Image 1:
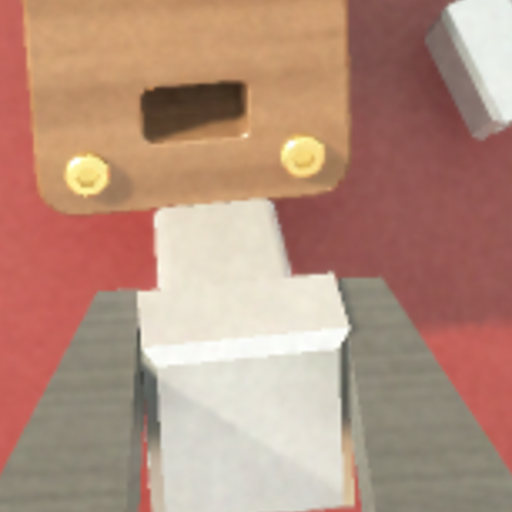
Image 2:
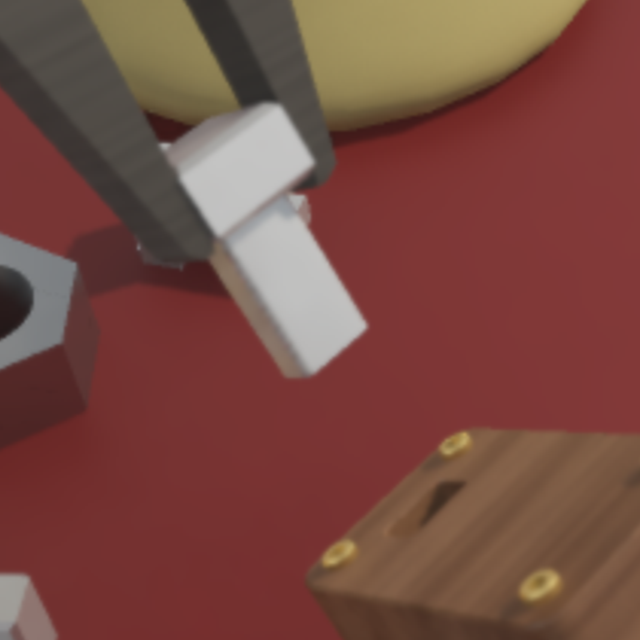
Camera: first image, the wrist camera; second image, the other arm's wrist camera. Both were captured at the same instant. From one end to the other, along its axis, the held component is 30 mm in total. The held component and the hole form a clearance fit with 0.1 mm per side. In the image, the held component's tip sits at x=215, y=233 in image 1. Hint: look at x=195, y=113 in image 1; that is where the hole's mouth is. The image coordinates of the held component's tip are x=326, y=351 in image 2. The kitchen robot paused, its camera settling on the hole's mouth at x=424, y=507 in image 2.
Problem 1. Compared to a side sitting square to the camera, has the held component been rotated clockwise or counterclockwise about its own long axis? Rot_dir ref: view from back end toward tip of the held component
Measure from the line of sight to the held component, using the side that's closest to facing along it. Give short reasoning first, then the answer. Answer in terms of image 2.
Across its tip, its midline runs from x=295, y=378 to x=357, y=325
Square to the camera, that would run from x=288, y=375 to x=364, y=327
So it's rolled about 27° counterclockwise
=> counterclockwise
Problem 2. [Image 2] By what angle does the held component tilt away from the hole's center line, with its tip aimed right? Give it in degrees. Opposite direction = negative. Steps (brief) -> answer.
Tip at x=326, y=351
20 mm back along its center line: x=239, y=213
If it were straight, that would be at x=240, y=213
The difference has a component of 1.1 px left
At about 8.45 px/mm, that's 1.1 / 8.45 = 0.1 mm
Its back end leans asin(0.1 / 20) = 0° that way
=> 0
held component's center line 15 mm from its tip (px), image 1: x=232, y=325
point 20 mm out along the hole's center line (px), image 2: x=347, y=384
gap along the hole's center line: 25.1 mm
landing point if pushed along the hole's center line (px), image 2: x=424, y=507
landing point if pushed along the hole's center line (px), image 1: x=195, y=113
